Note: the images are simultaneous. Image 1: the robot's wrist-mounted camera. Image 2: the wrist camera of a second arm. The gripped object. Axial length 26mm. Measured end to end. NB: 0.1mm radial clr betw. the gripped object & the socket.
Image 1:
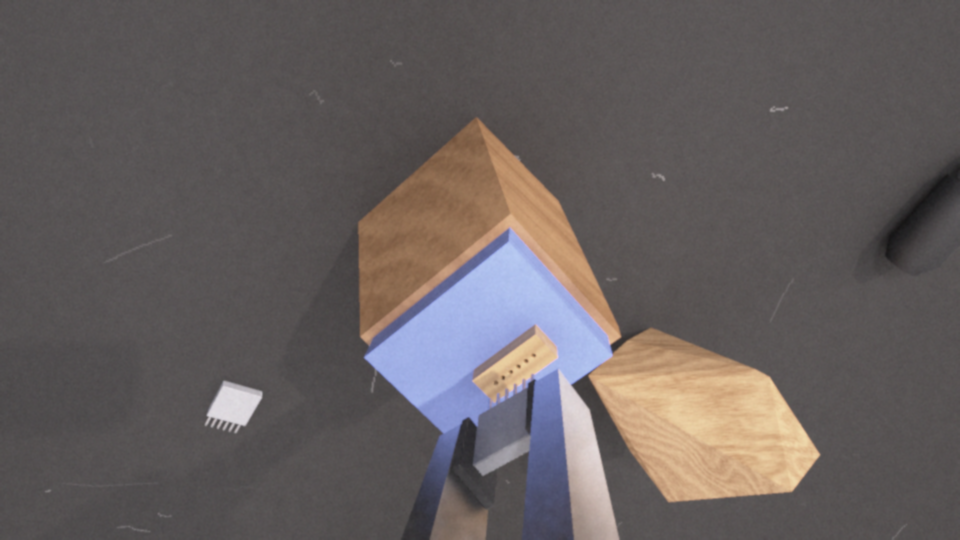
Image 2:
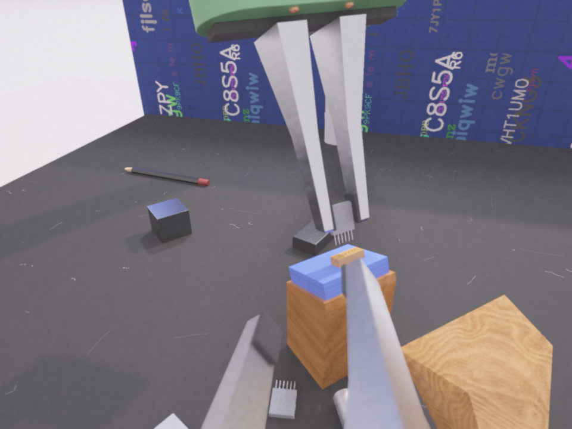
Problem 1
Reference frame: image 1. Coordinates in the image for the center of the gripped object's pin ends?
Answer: (511, 387)

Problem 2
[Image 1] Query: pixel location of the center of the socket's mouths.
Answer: (514, 369)

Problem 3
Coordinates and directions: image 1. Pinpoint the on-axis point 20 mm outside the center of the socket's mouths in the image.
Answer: (513, 414)

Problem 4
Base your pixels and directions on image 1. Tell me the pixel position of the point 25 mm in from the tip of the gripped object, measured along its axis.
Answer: (508, 451)

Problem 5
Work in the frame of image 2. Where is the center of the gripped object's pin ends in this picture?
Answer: (344, 242)

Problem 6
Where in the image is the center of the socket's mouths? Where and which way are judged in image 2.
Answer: (347, 252)

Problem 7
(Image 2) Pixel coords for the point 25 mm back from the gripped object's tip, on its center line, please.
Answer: (338, 205)

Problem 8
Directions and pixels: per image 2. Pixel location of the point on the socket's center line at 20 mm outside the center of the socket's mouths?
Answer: (342, 224)

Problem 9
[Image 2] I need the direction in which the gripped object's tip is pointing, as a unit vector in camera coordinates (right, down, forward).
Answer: [0.17, 0.95, 0.24]

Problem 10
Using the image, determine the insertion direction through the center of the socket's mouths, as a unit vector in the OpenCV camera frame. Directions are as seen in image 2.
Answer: [0.17, 0.95, 0.24]

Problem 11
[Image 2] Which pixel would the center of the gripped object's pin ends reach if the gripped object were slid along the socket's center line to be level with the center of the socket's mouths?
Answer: (345, 253)

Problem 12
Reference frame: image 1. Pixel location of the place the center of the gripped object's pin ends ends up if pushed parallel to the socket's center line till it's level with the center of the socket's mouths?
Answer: (511, 371)

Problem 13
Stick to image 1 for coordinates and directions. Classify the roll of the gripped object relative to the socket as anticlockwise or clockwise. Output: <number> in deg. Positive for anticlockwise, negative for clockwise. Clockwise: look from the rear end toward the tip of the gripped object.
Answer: -6

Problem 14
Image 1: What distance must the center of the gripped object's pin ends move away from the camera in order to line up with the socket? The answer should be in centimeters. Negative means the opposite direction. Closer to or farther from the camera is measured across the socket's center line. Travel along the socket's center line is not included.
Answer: -0.1

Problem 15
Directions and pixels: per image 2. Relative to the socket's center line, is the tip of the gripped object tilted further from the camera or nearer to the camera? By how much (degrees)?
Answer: 0 deg
